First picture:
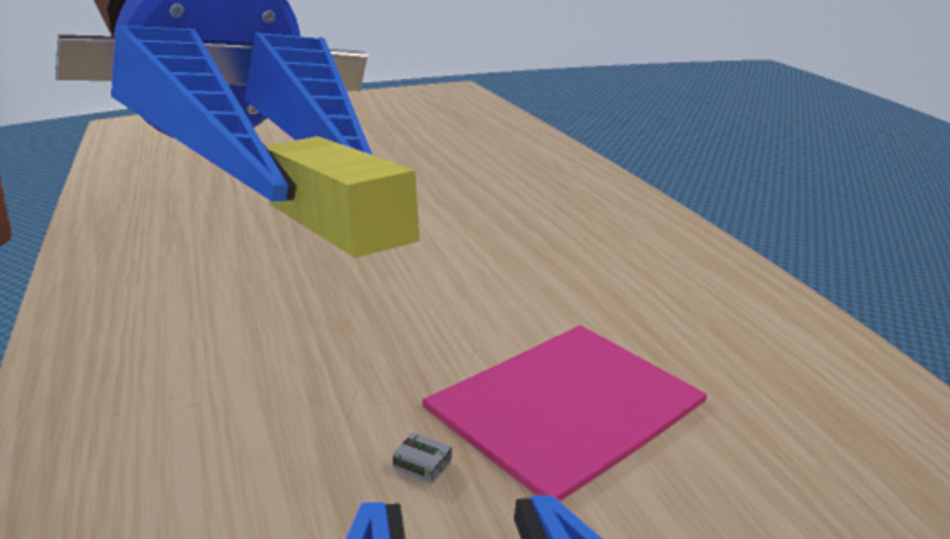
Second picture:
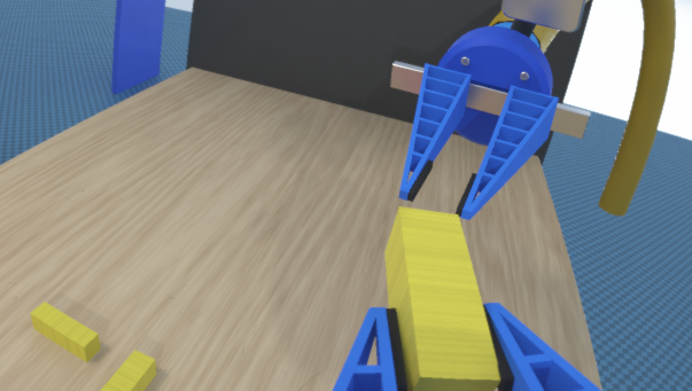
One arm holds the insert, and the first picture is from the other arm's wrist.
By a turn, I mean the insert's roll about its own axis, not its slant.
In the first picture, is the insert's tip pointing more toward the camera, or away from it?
Toward
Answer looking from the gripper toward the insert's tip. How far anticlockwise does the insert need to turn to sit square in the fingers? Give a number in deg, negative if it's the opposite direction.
11
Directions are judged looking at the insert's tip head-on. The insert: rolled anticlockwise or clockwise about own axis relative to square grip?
Anticlockwise
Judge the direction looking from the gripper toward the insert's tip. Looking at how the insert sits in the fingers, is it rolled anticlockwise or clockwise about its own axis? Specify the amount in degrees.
Clockwise, 11°
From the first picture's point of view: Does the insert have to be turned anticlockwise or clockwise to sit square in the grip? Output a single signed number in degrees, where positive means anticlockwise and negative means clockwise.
-11
